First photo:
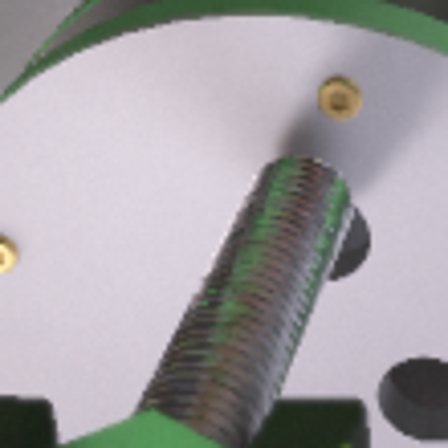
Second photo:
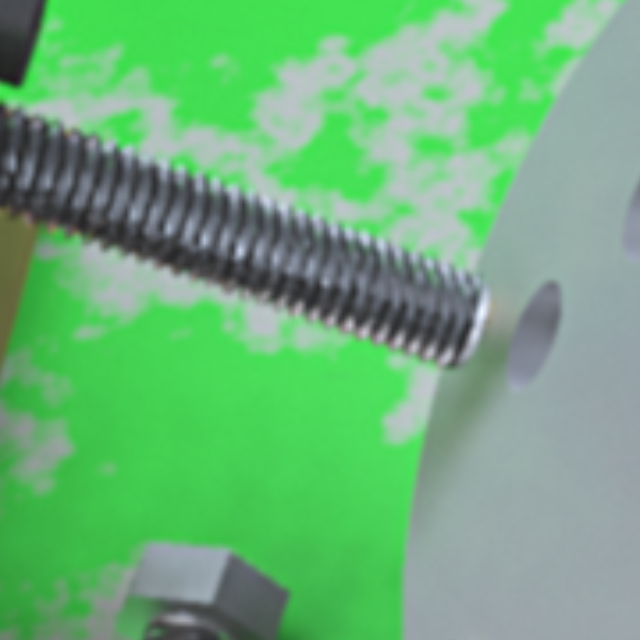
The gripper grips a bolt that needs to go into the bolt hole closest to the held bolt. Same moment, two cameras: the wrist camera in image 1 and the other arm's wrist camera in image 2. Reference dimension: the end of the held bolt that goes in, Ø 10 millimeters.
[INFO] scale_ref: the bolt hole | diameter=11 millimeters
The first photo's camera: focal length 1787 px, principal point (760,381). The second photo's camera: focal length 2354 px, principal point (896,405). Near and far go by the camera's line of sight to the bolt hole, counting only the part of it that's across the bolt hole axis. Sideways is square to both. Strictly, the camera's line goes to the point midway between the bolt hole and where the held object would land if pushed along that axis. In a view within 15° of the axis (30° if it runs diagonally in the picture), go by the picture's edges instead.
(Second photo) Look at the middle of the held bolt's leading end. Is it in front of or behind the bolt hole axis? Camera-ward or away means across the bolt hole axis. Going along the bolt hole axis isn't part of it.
Behind
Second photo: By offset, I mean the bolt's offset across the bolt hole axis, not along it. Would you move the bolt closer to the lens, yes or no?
Yes
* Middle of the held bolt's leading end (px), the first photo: (303,198)
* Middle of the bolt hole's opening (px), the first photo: (315,234)
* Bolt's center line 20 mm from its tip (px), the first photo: (253,306)
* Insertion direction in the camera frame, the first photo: [0.00, -0.55, 0.83]
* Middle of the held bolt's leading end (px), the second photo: (468,324)
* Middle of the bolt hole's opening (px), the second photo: (534,335)
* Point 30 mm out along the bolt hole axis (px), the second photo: (230,225)
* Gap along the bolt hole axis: 4.3 mm
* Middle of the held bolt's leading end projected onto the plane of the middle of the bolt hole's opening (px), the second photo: (508,339)
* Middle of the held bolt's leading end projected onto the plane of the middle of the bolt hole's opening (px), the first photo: (312,178)
